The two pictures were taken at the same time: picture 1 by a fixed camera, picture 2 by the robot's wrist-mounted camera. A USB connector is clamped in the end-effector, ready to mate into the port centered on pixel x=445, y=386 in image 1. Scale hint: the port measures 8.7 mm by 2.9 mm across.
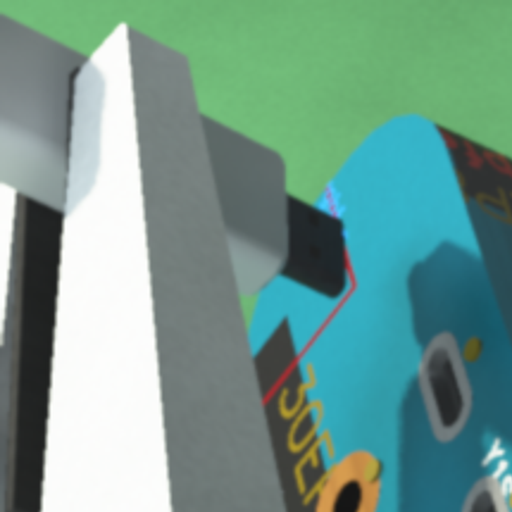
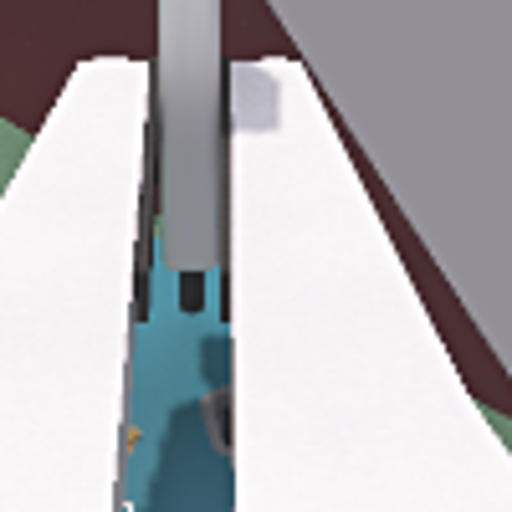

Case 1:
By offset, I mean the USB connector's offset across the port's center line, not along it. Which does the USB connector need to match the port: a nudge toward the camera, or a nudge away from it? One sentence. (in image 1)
It needs a nudge toward the camera.
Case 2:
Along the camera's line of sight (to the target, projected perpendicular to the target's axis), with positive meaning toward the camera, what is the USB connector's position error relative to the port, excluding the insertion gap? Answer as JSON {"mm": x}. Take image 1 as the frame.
{"mm": -12.5}
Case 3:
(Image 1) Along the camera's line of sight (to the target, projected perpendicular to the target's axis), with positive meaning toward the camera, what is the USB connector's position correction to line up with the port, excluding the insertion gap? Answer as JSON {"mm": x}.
{"mm": 12.5}
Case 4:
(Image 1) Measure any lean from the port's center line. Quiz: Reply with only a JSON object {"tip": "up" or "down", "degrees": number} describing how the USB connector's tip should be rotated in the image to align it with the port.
{"tip": "up", "degrees": 3}
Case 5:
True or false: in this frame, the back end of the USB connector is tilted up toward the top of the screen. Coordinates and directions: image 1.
True
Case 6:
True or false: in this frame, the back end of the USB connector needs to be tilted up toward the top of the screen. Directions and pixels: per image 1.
False
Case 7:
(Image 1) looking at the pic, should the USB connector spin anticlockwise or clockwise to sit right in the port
anticlockwise
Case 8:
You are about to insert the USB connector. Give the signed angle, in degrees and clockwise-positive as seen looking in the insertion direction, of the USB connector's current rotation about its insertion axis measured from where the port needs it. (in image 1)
+11°
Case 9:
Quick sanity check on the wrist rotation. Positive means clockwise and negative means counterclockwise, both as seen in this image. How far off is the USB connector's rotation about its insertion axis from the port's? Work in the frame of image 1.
11°
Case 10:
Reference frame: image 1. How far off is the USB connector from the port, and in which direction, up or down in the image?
6.4 mm up
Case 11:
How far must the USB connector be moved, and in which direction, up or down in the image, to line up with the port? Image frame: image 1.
6.4 mm down
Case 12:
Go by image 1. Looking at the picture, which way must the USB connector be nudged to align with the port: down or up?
Down
